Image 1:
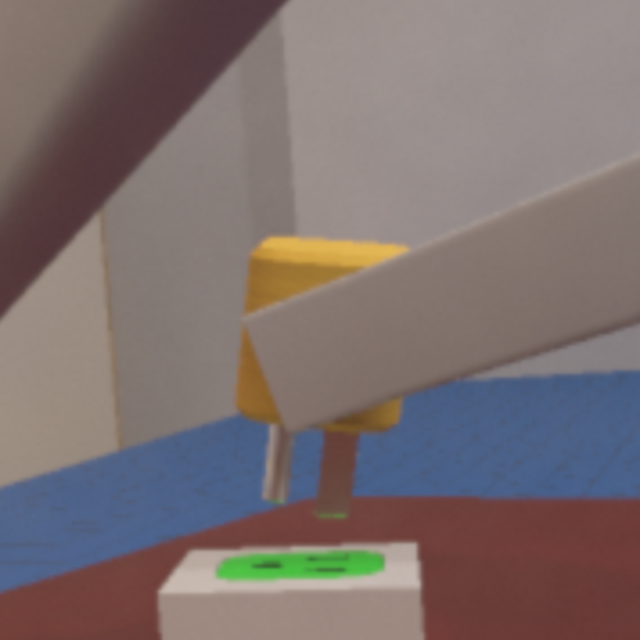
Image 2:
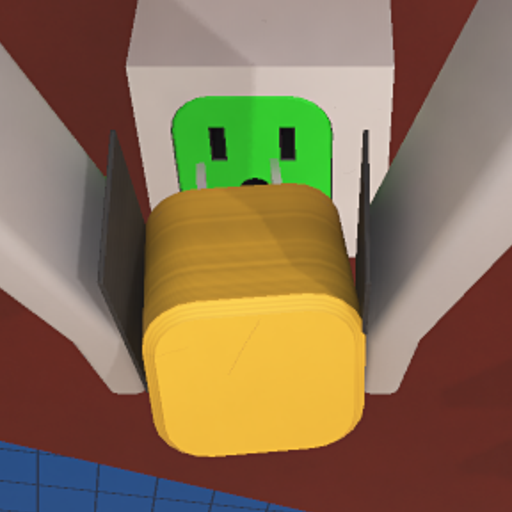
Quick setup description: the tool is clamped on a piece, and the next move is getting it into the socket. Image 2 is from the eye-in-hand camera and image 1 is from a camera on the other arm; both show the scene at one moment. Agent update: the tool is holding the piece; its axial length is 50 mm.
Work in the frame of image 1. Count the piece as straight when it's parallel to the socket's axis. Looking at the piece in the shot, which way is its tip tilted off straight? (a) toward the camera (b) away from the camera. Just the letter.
b

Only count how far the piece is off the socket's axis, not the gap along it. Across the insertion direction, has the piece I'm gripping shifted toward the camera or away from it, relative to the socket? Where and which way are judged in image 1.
It has shifted away from the camera.

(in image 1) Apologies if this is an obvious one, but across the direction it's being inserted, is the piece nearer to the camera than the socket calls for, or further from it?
further

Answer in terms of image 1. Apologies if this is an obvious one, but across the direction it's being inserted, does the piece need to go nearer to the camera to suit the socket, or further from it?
nearer

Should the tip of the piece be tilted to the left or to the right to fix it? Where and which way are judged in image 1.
The tip should be tilted to the right.

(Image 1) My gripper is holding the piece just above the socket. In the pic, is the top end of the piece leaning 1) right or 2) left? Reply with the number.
1

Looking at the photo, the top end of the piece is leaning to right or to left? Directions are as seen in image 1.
right

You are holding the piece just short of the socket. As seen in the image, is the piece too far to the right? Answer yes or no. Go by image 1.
Yes
